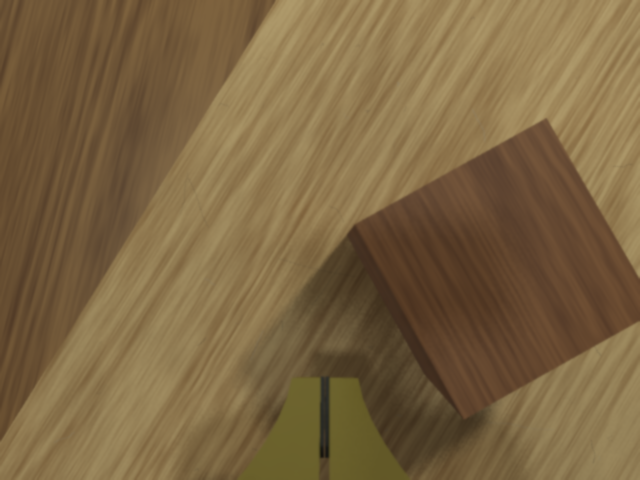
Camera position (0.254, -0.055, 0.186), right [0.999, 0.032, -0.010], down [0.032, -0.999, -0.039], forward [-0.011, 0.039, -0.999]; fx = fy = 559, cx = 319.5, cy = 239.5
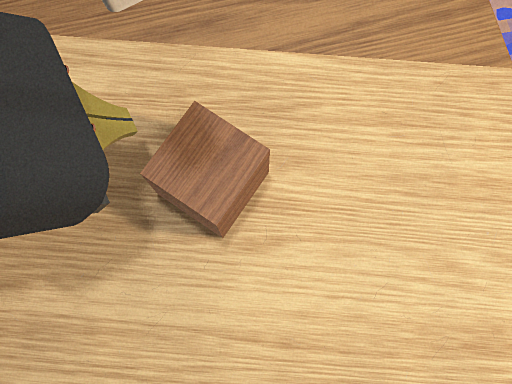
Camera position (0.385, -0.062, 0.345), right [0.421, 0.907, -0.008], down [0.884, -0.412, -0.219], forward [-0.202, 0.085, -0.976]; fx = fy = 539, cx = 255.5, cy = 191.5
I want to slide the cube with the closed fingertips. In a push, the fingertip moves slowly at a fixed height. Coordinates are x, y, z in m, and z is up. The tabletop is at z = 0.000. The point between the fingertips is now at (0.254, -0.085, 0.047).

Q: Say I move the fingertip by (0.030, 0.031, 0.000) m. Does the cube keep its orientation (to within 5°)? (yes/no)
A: no

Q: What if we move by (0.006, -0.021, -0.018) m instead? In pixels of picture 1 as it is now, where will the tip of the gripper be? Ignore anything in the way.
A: (344, 445)

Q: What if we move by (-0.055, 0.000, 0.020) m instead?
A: (64, 393)

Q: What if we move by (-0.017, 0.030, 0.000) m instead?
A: (258, 259)
